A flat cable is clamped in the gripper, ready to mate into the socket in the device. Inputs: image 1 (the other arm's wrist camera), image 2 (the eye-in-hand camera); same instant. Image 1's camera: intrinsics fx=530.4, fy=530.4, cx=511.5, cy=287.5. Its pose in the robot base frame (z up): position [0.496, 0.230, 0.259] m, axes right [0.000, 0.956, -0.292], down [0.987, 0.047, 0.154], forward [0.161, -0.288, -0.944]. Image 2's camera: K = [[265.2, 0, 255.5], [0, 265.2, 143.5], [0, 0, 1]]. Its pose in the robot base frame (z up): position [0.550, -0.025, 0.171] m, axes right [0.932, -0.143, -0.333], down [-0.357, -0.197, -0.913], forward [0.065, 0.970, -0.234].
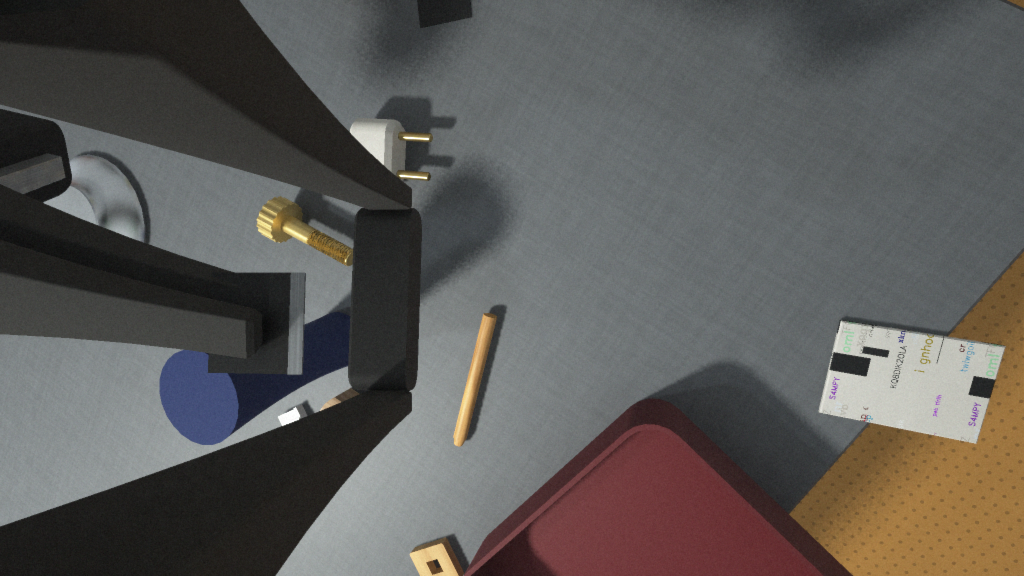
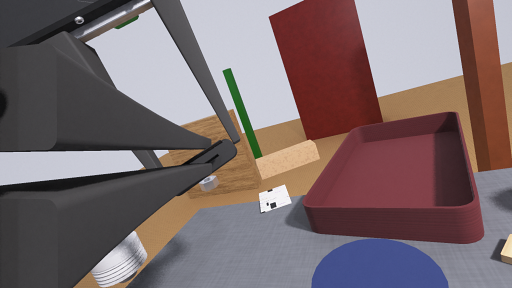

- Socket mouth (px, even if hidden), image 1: (358, 294)
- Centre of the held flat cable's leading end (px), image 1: (303, 323)
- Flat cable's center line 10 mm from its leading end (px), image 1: (268, 322)
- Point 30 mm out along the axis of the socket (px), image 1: (256, 293)
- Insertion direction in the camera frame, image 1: [1.00, 0.01, -0.06]
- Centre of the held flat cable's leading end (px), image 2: (203, 154)
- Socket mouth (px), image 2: (200, 167)
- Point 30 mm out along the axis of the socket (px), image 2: (191, 171)
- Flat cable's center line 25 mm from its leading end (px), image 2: (197, 155)
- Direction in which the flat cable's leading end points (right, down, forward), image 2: [-0.06, 0.02, 1.00]
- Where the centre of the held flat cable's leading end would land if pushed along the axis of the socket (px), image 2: (206, 154)
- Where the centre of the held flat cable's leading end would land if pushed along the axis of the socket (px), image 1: (351, 324)
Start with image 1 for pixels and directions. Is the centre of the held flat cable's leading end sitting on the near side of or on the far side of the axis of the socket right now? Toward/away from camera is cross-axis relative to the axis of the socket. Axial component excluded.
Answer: Near side
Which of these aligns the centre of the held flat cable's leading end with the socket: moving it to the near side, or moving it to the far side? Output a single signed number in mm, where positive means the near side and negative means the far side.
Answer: -5.4
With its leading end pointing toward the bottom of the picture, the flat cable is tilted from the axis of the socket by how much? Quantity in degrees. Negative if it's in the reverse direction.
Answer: -0.1
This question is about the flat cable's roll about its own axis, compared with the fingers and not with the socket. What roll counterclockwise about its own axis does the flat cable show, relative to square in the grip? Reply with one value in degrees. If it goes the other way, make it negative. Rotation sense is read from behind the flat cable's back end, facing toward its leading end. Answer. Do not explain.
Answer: 32.0
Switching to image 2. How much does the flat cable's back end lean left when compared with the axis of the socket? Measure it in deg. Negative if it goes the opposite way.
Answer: -0.2
